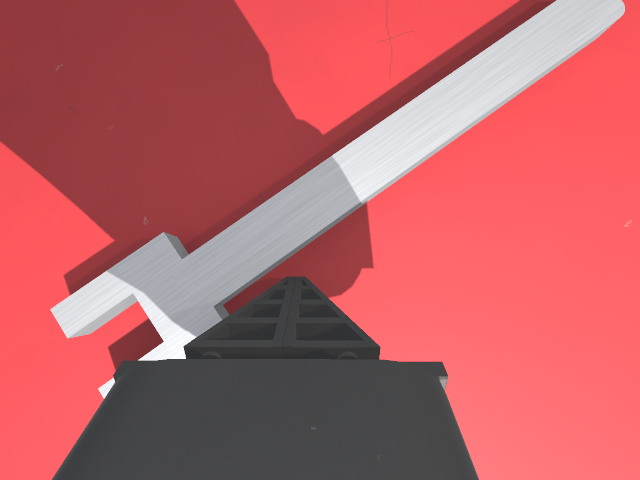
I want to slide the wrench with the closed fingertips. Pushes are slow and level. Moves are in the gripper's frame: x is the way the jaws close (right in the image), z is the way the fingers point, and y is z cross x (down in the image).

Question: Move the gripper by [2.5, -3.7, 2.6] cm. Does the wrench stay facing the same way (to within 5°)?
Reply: Yes
